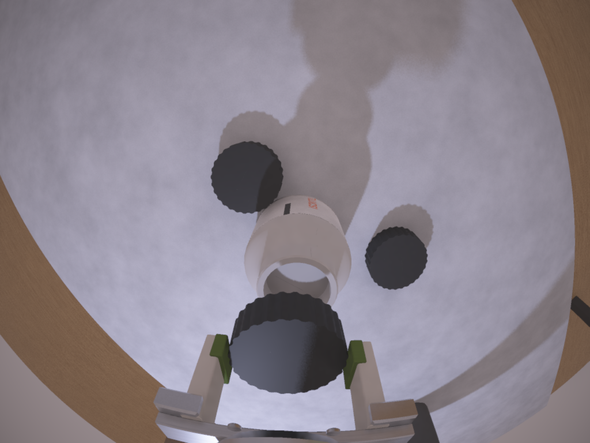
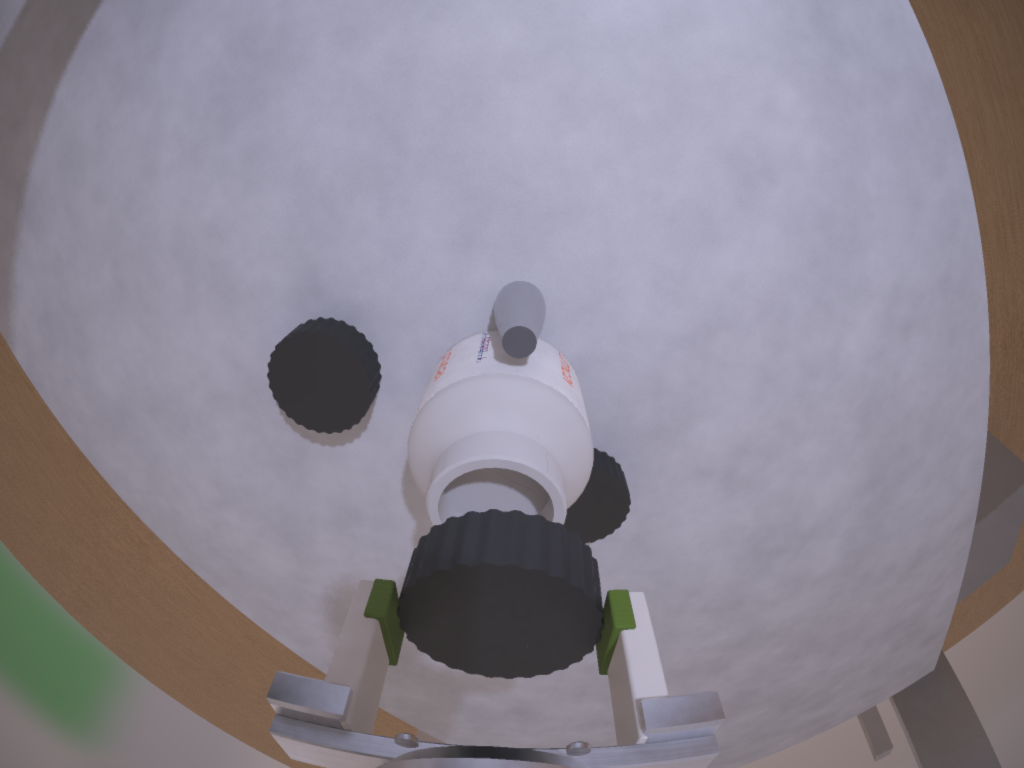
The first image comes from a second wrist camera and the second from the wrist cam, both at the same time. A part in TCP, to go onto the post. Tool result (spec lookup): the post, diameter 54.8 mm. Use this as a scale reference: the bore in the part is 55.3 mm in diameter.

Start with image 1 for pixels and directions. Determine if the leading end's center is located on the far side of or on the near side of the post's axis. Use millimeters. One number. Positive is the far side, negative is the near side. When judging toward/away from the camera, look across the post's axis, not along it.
4.4
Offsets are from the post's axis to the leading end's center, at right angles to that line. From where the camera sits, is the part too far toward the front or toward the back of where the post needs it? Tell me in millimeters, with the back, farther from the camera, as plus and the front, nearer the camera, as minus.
+4.4 mm
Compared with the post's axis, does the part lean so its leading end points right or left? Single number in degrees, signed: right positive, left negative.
-2.1
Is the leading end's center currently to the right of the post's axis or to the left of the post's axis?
left
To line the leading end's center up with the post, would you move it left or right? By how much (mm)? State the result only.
right, 4.4 mm
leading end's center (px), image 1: [288, 334]
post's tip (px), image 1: [297, 292]
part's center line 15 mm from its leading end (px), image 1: [288, 354]
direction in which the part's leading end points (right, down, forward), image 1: [-0.02, -0.36, 0.93]
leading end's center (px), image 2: [504, 578]
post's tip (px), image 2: [495, 513]
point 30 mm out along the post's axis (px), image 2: [491, 572]
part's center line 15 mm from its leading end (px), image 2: [500, 615]
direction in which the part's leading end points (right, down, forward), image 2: [0.06, -0.44, 0.90]
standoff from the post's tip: 36.2 mm
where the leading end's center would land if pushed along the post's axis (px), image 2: [507, 505]
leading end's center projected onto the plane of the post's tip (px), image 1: [290, 297]
